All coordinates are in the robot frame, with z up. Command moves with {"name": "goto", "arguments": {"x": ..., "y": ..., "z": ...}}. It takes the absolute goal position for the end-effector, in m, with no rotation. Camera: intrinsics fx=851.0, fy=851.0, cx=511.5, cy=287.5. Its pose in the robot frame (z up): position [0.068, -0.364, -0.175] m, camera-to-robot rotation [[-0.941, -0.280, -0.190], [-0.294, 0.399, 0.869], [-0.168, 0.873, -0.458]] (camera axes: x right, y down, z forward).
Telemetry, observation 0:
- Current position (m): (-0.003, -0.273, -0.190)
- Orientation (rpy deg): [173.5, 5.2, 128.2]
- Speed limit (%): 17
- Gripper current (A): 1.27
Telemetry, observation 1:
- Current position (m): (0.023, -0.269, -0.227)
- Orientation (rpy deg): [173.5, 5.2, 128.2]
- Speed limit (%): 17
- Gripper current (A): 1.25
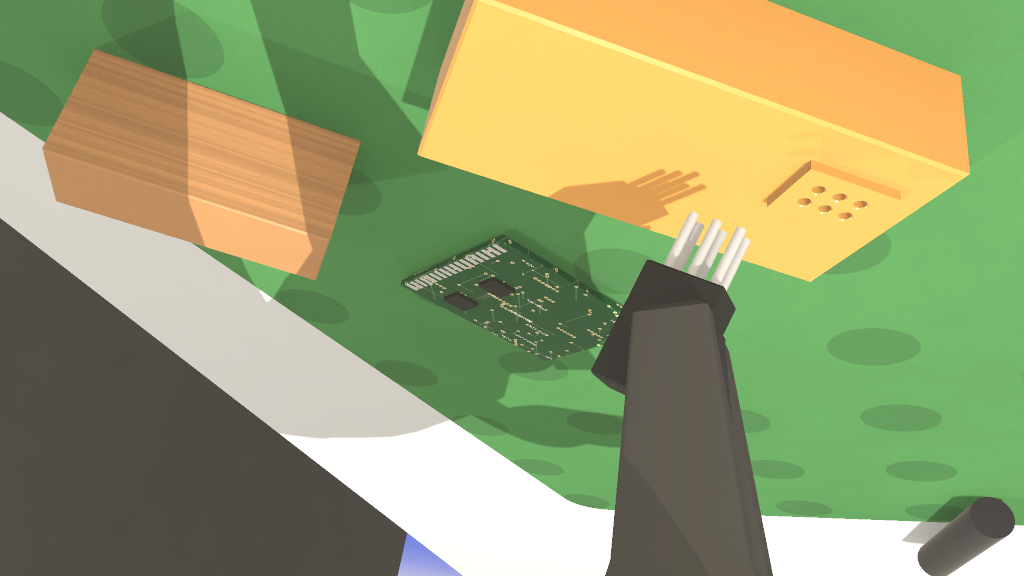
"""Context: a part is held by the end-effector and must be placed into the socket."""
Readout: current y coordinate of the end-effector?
-0.269

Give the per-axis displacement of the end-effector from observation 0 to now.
(0.026, 0.004, -0.037)

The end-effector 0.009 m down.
{"name": "goto", "arguments": {"x": 0.023, "y": -0.269, "z": -0.236}}
